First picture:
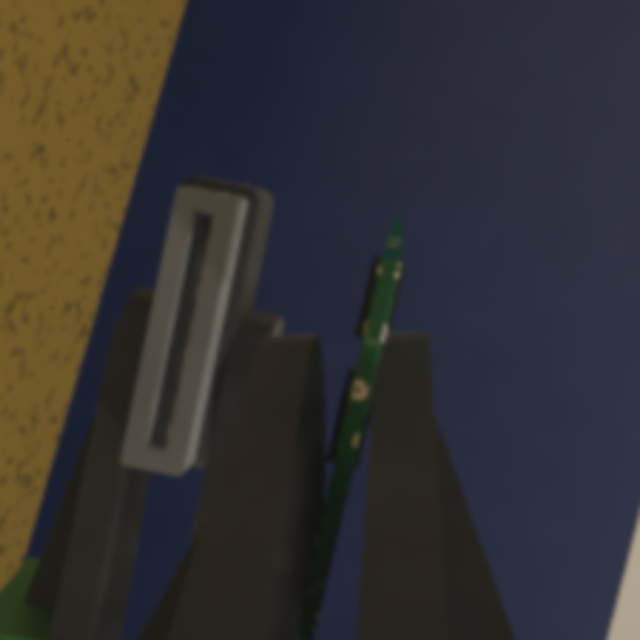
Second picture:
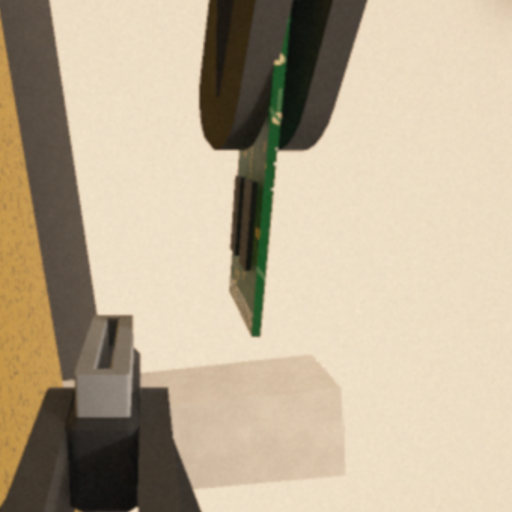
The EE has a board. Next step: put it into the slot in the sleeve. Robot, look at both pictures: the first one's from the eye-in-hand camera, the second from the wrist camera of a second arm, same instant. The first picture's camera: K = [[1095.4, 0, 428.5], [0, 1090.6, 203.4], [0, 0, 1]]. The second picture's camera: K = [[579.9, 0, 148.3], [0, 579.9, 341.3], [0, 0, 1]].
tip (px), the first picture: (370, 337)
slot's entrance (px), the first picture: (179, 330)
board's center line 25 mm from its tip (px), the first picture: (362, 374)
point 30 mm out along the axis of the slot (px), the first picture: (116, 362)
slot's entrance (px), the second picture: (108, 339)
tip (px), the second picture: (242, 311)
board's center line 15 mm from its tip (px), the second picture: (248, 232)
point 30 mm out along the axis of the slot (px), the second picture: (105, 168)
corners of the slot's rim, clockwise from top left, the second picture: (107, 318), (118, 318), (110, 367), (95, 368)
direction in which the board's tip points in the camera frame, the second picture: [-0.02, 0.95, 0.32]
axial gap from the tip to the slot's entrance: 3.9 mm
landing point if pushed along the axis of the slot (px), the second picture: (241, 332)
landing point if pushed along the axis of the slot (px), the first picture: (372, 333)
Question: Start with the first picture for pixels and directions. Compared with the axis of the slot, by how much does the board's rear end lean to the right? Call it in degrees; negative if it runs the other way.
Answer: 1.0
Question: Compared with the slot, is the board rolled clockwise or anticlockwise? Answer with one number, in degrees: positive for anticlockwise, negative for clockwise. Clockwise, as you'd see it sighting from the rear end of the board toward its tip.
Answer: -1.4
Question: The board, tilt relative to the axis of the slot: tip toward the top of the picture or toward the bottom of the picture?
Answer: up
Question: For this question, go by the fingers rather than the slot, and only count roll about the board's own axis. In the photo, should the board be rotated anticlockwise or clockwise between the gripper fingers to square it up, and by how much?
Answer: It should be rotated 13.9° anticlockwise between the fingers.
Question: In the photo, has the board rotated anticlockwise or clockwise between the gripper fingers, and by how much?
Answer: It has rotated 13.9° clockwise between the fingers.
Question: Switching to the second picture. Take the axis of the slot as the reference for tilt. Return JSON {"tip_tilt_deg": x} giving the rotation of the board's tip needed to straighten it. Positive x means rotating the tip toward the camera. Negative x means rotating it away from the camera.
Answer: {"tip_tilt_deg": 2.3}
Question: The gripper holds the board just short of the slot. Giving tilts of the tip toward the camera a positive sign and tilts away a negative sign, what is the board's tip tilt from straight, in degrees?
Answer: -2.3°
